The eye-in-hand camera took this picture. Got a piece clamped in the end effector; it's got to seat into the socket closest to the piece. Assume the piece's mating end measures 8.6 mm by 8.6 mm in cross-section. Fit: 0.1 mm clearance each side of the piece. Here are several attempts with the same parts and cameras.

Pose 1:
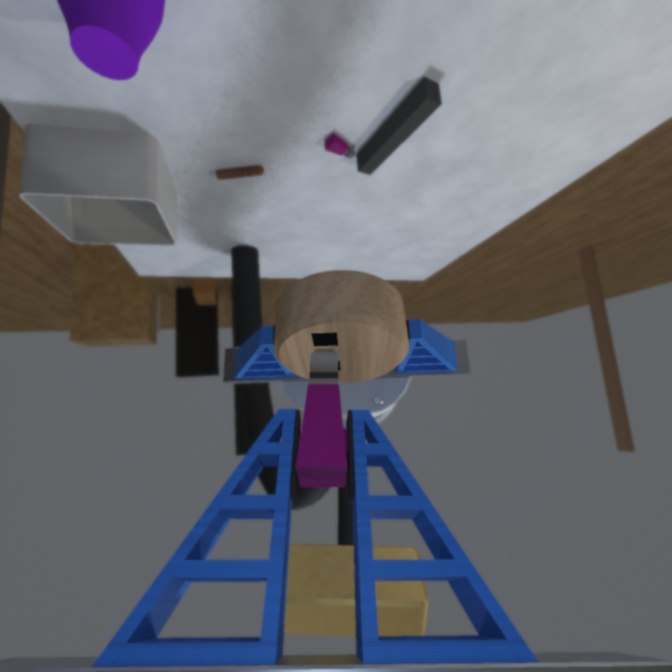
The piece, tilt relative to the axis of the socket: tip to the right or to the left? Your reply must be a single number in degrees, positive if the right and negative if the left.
1
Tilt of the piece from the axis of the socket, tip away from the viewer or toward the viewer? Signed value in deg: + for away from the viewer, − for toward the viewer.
6
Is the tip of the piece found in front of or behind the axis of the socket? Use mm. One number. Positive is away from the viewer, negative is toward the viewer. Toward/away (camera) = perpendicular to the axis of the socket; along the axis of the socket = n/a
-3.6
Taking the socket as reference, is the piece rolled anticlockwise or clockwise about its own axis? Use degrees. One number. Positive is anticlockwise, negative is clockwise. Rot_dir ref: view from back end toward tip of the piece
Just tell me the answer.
-4
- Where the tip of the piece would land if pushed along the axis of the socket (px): (324, 334)
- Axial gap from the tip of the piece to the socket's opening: 7.6 mm

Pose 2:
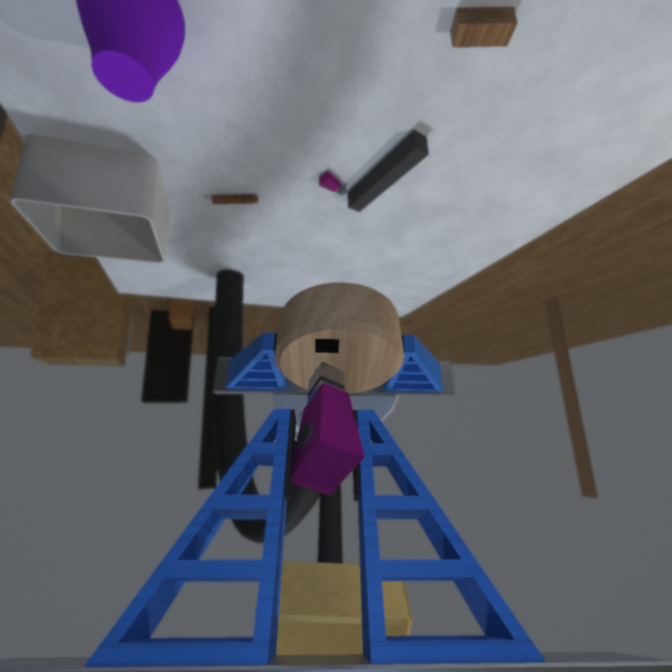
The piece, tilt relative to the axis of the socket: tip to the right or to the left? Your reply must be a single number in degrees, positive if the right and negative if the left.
0
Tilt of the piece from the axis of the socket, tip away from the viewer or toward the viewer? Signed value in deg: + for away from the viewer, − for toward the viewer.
19
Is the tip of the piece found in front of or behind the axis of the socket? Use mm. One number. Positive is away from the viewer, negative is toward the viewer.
-2.2
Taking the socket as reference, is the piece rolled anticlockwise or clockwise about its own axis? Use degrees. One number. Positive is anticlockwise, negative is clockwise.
-28
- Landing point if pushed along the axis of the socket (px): (326, 342)
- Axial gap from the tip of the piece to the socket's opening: 11.8 mm

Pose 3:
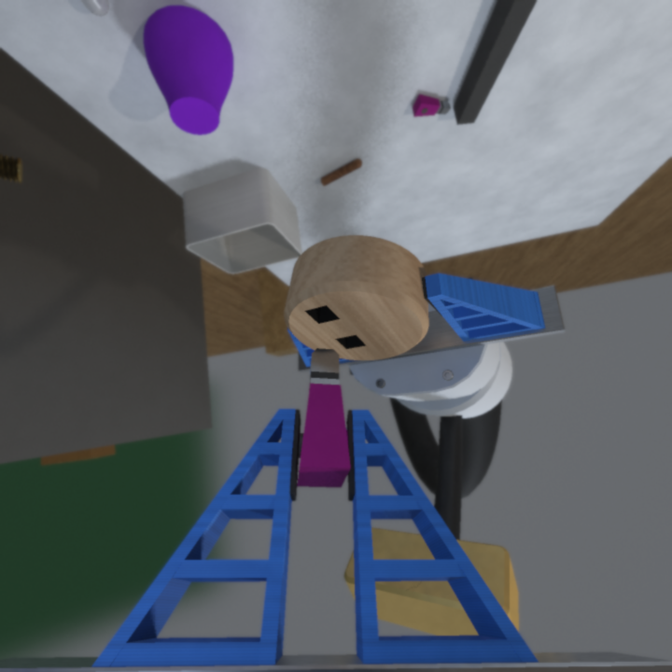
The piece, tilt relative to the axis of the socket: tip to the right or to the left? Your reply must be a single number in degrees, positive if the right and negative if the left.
-5
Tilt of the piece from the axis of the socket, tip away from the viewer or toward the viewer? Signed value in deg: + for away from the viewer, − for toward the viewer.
9
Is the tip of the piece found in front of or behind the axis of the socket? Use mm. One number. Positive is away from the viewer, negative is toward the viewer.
3.9
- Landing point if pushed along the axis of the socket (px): (328, 321)
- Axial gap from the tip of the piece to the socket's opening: 12.3 mm

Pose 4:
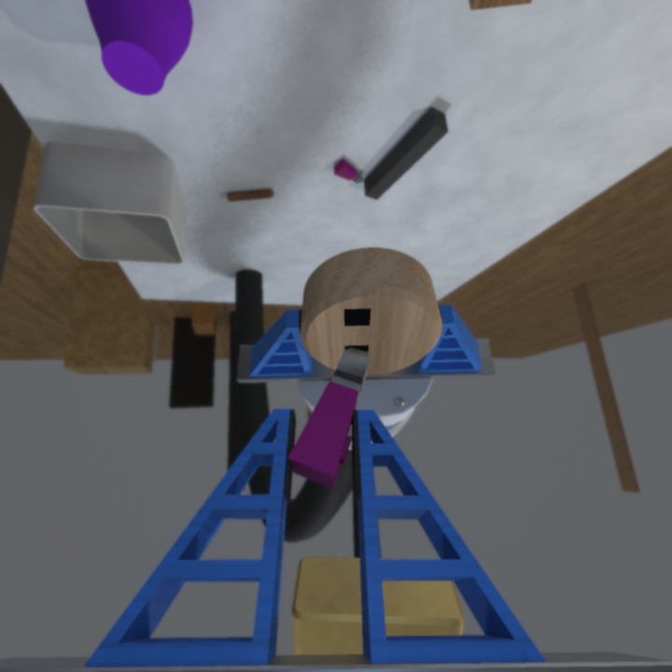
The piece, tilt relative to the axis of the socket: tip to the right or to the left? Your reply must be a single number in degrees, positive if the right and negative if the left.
21
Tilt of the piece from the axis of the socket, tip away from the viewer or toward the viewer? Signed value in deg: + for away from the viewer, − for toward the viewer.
-3
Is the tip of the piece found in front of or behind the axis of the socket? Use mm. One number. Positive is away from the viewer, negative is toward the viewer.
4.3
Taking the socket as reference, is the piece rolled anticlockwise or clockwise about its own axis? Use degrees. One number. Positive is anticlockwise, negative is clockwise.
-4
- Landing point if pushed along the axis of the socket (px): (357, 325)
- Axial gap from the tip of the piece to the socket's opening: 11.9 mm

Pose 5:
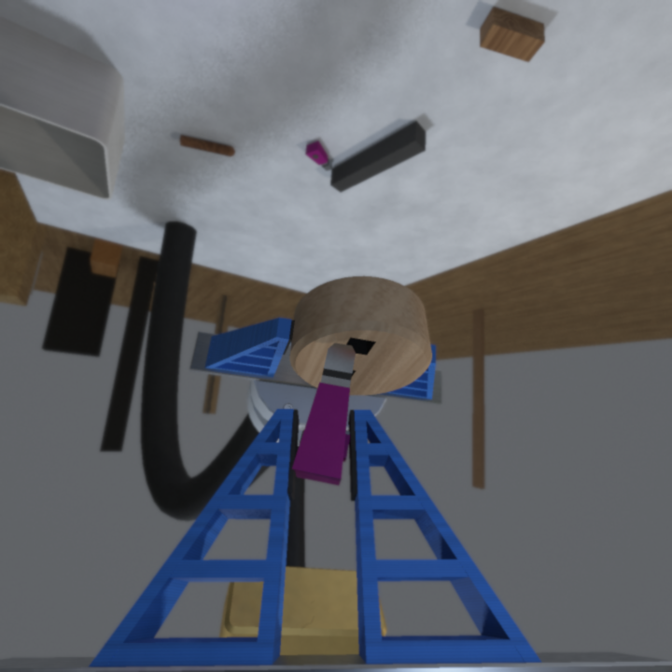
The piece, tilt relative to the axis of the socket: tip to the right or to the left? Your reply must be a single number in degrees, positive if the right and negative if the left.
10
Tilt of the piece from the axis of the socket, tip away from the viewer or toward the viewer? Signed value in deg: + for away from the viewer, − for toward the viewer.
-5
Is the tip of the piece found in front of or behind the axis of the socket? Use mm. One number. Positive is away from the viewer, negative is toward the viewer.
-2.8
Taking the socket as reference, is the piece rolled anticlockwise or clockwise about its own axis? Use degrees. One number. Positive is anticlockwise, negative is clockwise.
14
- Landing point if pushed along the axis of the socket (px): (343, 342)
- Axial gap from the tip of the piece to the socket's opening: 2.3 mm

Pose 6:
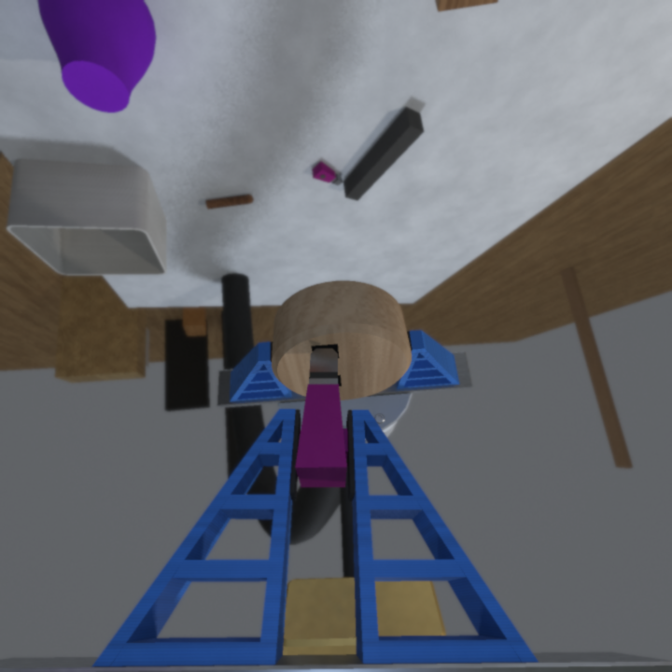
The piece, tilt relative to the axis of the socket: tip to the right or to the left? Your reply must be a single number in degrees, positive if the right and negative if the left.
3
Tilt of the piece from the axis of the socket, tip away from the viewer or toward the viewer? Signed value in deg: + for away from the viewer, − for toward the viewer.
1
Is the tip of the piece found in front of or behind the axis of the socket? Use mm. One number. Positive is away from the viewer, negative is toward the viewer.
-1.8
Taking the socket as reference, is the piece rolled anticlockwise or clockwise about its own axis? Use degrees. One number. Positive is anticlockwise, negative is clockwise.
-3
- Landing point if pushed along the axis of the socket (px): (324, 349)
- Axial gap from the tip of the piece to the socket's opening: 1.7 mm

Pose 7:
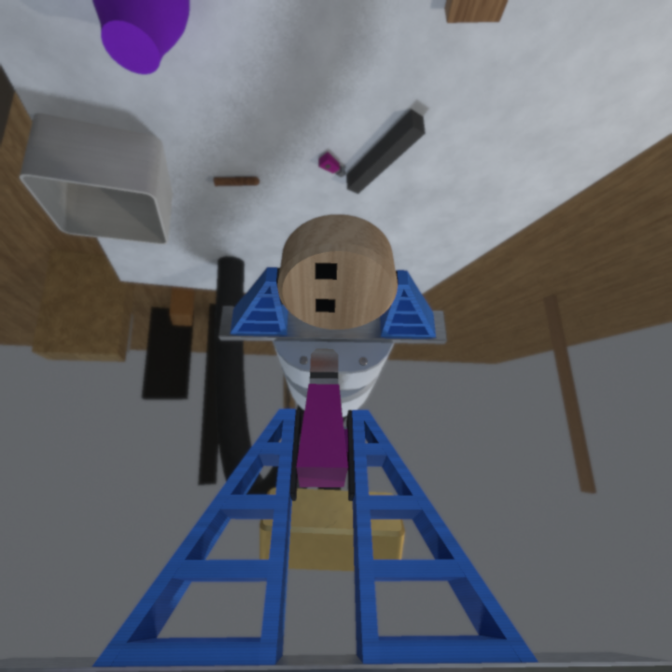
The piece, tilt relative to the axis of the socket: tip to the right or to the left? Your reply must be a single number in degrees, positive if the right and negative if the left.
0
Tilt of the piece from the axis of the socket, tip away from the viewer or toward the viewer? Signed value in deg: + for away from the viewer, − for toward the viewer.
0
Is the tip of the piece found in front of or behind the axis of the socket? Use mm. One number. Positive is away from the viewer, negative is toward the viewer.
0.0
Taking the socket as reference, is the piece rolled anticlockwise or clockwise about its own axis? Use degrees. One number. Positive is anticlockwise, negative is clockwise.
0
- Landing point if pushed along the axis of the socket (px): (326, 271)
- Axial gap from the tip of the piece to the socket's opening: 39.9 mm

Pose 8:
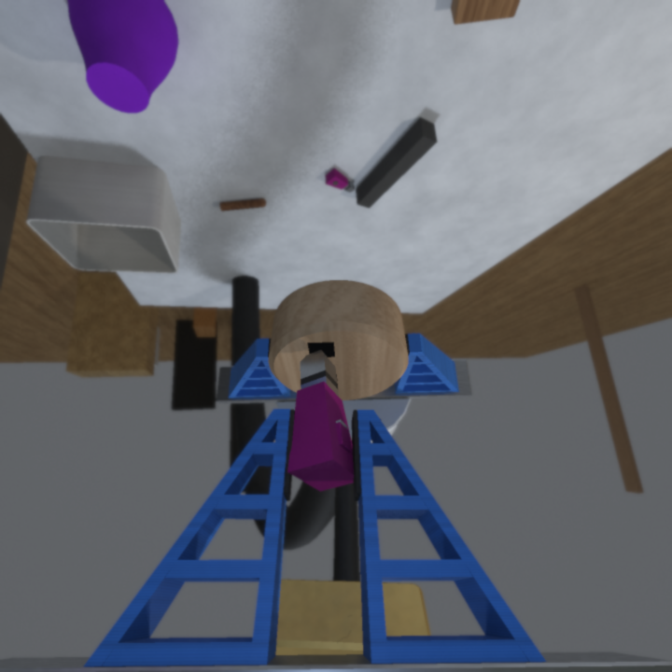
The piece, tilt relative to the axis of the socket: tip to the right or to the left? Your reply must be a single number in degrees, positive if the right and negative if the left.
-5
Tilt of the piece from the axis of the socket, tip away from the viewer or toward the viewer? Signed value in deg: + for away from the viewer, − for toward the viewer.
4
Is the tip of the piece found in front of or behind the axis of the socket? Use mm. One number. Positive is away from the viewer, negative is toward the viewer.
-0.2
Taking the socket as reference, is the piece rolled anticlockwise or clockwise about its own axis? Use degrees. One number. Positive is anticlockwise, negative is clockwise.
23
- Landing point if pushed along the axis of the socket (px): (317, 349)
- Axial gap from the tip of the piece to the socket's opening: 3.0 mm
